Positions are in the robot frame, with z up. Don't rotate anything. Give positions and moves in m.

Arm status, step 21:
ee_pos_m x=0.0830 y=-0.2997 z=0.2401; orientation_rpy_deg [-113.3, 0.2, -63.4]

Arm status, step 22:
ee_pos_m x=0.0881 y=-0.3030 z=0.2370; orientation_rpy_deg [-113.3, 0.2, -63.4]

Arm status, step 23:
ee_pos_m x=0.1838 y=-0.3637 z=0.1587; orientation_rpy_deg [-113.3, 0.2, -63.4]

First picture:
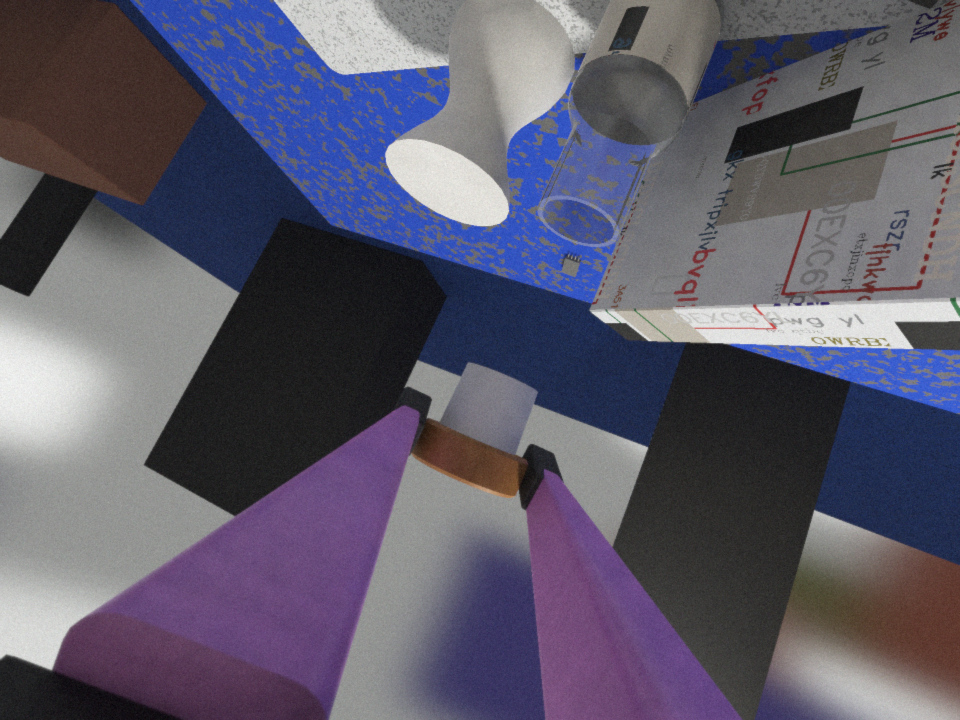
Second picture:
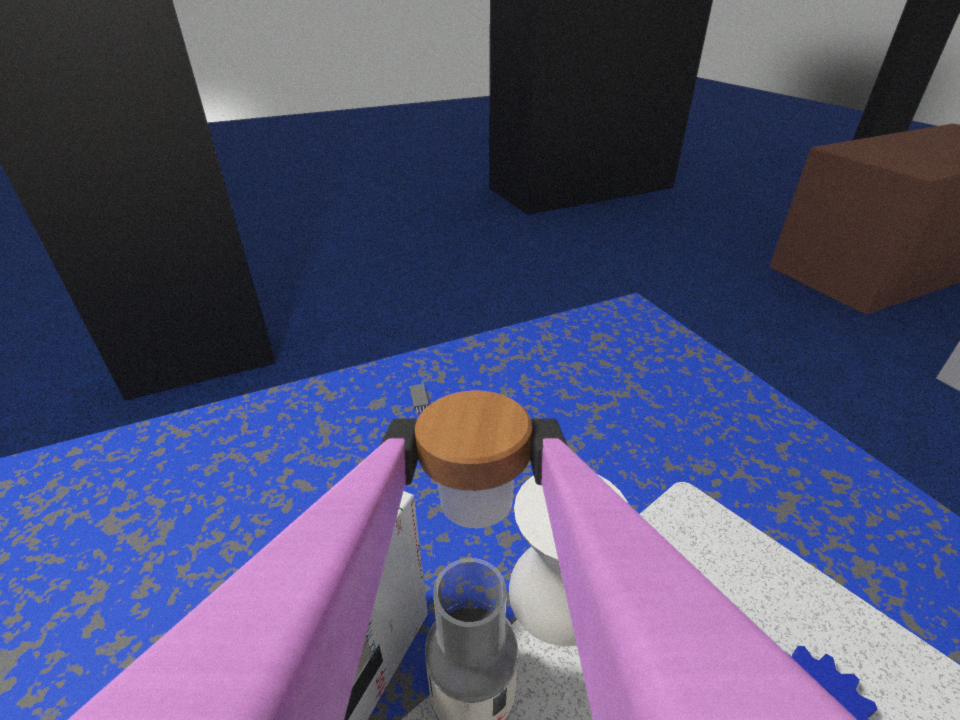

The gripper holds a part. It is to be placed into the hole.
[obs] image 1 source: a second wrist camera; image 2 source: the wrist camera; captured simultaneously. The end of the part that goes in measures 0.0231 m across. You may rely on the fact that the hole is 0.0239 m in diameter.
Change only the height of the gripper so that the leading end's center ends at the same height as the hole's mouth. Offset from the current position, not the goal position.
x=0.0000 y=0.0000 z=-0.0562

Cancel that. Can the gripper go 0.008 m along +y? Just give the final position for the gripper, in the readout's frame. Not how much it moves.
x=0.1838 y=-0.3557 z=0.1587

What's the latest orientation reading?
[-113.3, 0.2, -63.4]

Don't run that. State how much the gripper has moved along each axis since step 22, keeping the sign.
x=0.0957 y=-0.0607 z=-0.0783
